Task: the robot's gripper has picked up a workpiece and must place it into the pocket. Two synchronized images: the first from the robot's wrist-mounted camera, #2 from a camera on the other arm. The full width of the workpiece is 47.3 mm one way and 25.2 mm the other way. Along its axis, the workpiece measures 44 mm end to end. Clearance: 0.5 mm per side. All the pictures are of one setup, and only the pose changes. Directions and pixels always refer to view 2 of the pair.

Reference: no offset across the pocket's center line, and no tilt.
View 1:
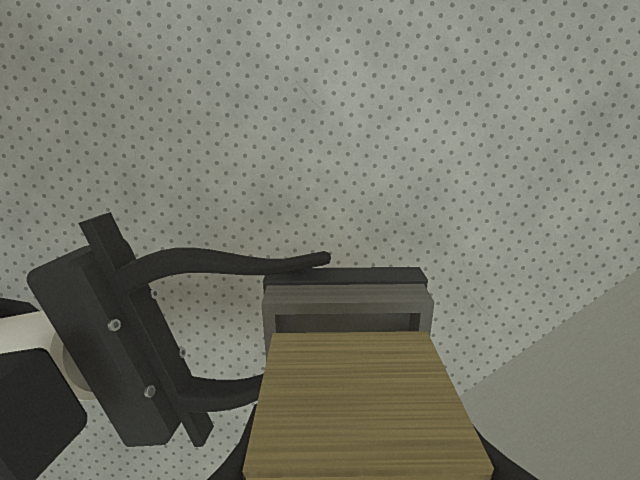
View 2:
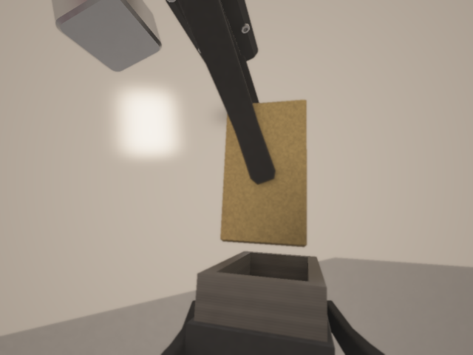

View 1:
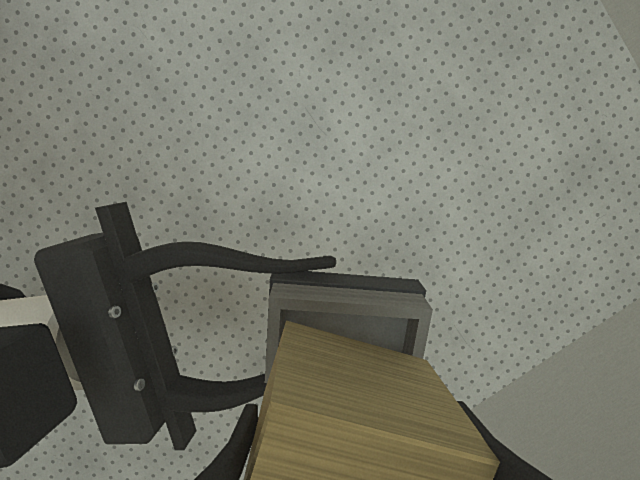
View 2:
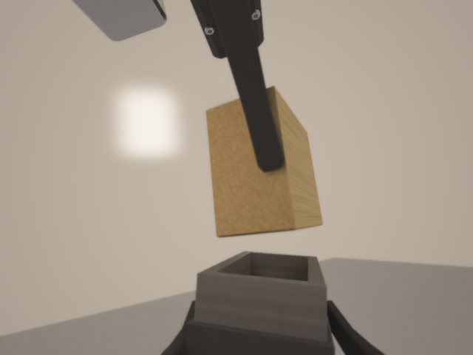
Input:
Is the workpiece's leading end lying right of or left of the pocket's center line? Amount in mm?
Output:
2 mm right
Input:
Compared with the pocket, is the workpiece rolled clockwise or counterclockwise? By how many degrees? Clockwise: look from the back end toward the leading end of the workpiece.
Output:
12° clockwise
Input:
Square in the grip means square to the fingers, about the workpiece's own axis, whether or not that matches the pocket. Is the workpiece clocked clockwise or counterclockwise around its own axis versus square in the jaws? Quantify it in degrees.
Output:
18° clockwise
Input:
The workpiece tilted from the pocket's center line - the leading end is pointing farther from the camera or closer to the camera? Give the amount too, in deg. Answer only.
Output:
1° closer
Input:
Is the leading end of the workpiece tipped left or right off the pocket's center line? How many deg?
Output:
9° right
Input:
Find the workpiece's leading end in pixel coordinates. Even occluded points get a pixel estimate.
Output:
[278, 230]

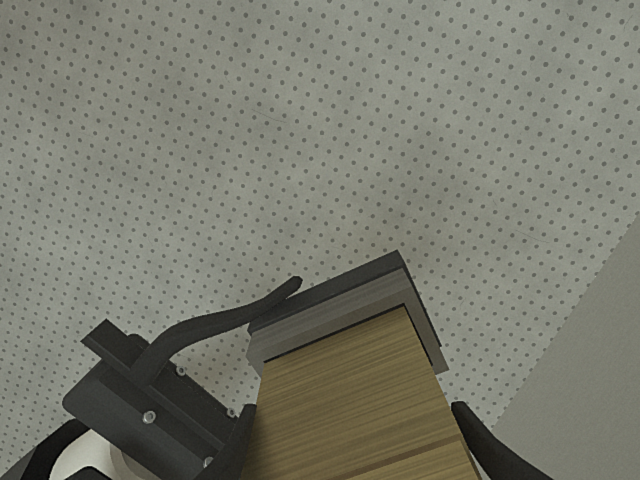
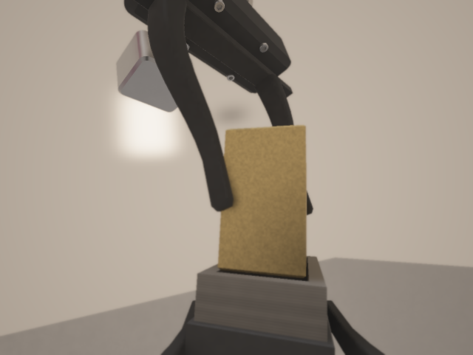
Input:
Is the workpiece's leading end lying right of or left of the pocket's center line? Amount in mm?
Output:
0 mm
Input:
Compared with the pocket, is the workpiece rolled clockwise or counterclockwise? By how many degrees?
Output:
0°
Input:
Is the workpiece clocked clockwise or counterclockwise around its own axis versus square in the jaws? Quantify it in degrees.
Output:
25° counterclockwise
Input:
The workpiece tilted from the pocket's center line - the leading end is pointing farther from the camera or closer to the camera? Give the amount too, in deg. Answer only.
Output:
0°
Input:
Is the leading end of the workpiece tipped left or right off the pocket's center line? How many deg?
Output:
0°
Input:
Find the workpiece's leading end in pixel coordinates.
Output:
[271, 262]

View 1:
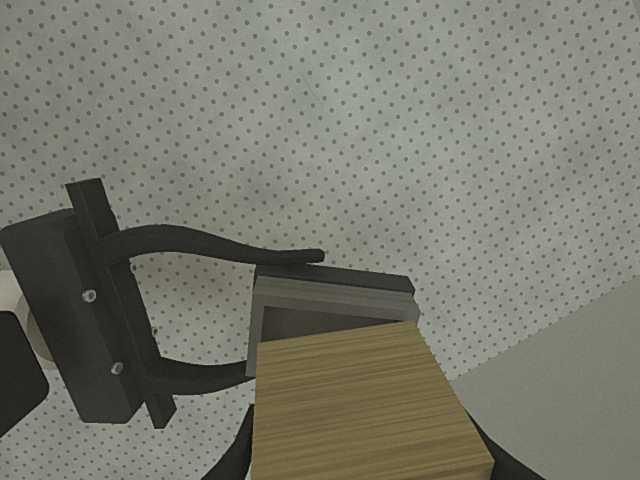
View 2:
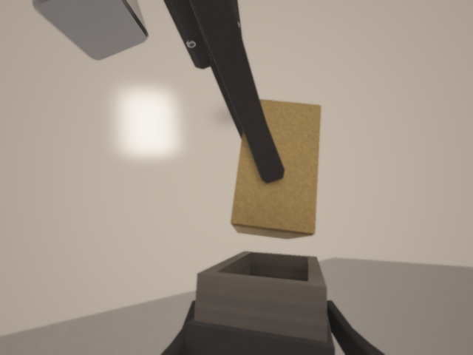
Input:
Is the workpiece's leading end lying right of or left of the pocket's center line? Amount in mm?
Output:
2 mm left
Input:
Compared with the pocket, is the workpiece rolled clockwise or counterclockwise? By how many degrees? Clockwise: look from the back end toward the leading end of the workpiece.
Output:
13° counterclockwise
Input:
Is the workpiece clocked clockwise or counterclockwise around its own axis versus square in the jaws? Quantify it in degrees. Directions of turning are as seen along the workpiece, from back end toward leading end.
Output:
3° counterclockwise
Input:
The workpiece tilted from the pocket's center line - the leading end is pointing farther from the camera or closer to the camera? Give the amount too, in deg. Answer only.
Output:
6° closer
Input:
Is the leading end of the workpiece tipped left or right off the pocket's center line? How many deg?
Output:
4° left
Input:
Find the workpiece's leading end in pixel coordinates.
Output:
[265, 234]

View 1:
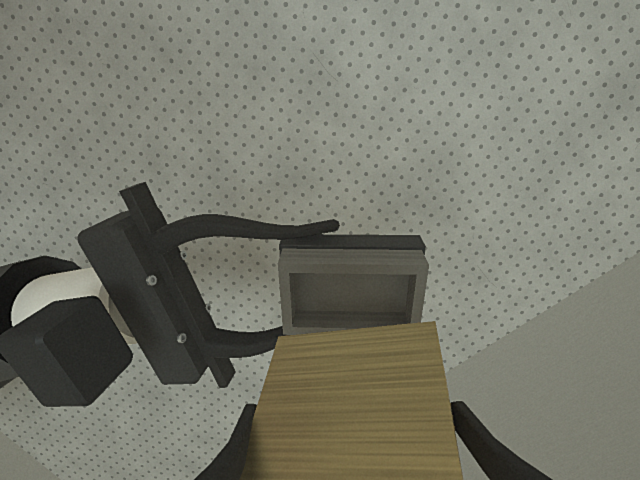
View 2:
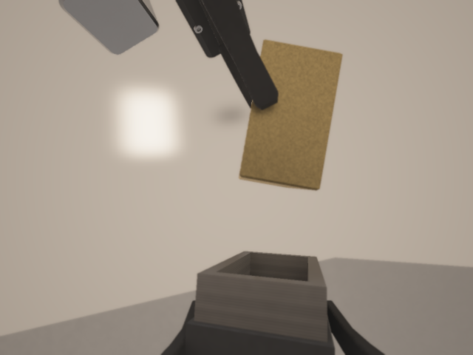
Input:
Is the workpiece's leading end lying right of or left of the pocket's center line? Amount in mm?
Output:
2 mm left
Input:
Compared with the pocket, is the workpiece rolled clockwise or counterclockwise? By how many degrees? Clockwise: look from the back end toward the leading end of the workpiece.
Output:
16° counterclockwise
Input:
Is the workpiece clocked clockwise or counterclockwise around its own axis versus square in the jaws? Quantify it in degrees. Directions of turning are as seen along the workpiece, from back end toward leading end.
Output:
17° counterclockwise
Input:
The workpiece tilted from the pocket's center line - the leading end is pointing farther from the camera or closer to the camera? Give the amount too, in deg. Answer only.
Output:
7° farther
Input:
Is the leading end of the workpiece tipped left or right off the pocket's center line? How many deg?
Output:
9° left
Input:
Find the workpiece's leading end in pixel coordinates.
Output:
[269, 183]

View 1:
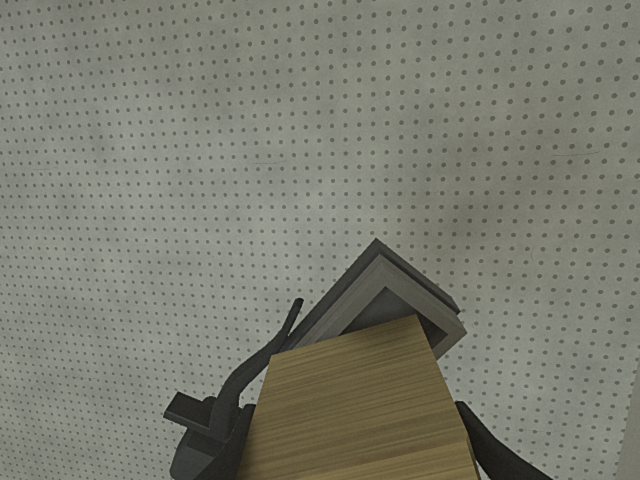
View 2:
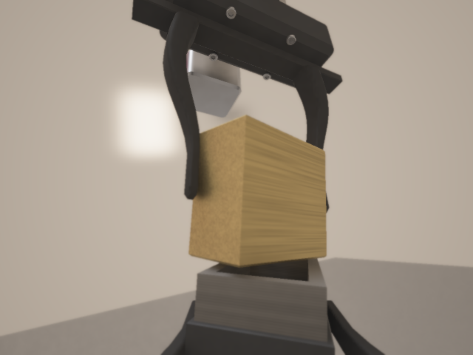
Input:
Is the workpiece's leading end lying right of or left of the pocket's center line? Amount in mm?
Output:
3 mm left
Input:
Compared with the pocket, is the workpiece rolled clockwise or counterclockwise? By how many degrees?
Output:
32° clockwise
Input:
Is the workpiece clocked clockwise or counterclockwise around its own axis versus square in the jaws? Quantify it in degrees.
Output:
19° counterclockwise
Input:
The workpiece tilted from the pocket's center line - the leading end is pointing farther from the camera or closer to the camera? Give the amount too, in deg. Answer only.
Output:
1° closer
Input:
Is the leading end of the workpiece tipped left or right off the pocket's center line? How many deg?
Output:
0°
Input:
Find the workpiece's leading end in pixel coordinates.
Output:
[262, 256]
